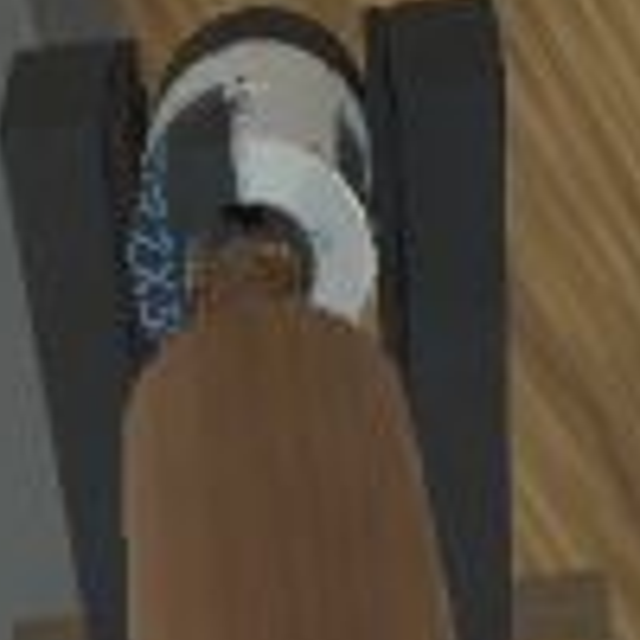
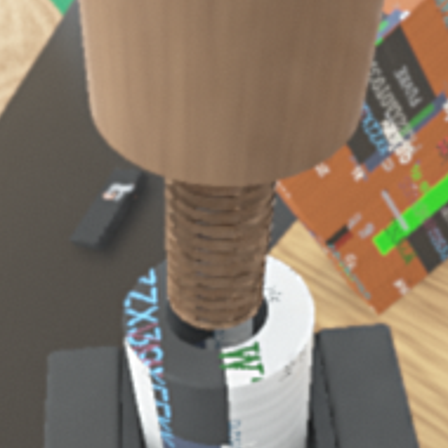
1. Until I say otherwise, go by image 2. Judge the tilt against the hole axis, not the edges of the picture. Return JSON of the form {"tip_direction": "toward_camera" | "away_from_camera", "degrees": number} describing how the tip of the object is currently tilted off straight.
{"tip_direction": "away_from_camera", "degrees": 3}

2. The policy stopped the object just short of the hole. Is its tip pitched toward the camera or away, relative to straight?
Its tip is pitched away from the camera.

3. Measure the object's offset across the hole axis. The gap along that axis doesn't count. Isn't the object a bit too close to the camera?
Yes

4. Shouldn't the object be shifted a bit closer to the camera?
No

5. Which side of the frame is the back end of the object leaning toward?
Right

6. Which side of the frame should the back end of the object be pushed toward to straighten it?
Left
